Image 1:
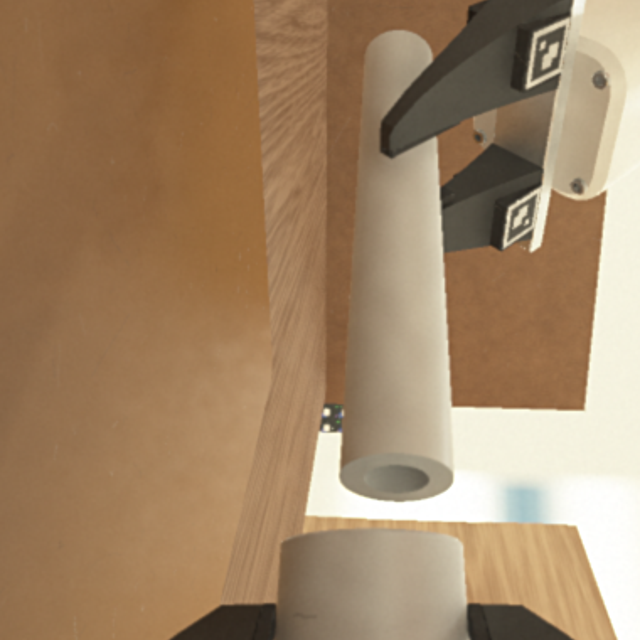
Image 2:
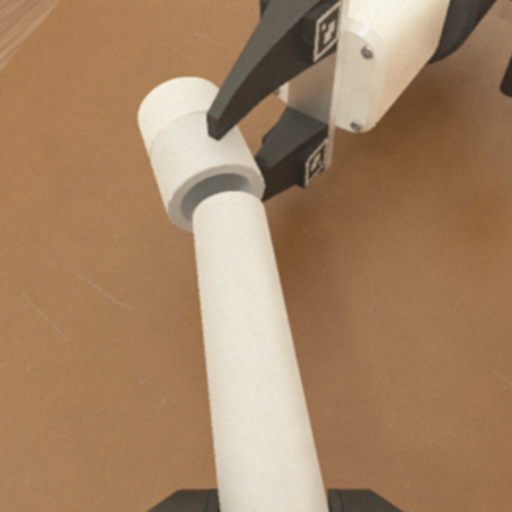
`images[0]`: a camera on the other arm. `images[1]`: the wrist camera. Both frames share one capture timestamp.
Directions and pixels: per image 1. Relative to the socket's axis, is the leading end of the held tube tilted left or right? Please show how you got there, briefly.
Leading end at (396, 479)
50 mm back along its center line: (397, 258)
If it were straight, that would be at (391, 233)
The difference has a component of 6.0 px right
At about 4.57 px/mm, that's 6.0 / 4.57 = 1.3 mm
Its tail end leans asin(1.3 / 50) = 1° that way, so its leading end points left
=> left

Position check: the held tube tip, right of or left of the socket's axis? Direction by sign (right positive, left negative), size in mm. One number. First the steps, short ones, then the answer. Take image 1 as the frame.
Leading end at (396, 479), socket at (371, 543)
Gap along the axis ≈ 10.1 mm
Pushed straight in, it lands at (397, 543)
Its miss has a component of 26.4 px right
Scale that way ≈ 5.98 px/mm
Offset = 26.4 / 5.98 = 4.4 mm
=> 4.4

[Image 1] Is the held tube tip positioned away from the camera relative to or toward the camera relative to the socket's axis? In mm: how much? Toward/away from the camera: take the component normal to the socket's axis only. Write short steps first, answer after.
Image 1: leading end at (396, 479), socket at (371, 543)
Image 2: leading end at (228, 215), socket at (217, 200)
Let g be the gap along the axis, d the offset away from image 1's camera, and s the offset to the right in image 1
s ≈ 4.4 mm
In image 1 it looks 10.0 mm out along the axis: 0.99 g - 0.14 d = 10.0
In image 2 it looks 1.4 mm across the axis (right is positive): -0.98 d + 0.19 s = 1.4
Solving: g = 10.0 mm, d = -0.6 mm
=> 0.6 mm toward

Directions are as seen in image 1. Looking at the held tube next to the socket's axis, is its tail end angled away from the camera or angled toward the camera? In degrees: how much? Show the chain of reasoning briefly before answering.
Leading end at (396, 479)
50 mm back along its center line: (397, 258)
If it were straight, that would be at (391, 233)
The difference has a component of 21.8 px away from the camera
At about 2.27 px/mm, that's 21.8 / 2.27 = 9.6 mm
Its tail end leans asin(9.6 / 50) = 11° that way, so its leading end points toward the camera
=> 11° away
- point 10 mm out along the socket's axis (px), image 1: (371, 480)
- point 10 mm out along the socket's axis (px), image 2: (227, 225)
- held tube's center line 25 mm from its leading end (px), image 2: (240, 292)
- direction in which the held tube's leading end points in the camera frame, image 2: [-0.16, -0.70, 0.70]
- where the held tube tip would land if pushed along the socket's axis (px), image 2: (218, 190)

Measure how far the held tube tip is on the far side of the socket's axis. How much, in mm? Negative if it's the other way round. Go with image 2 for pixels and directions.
-4.2

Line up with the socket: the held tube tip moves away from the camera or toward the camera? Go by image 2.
away
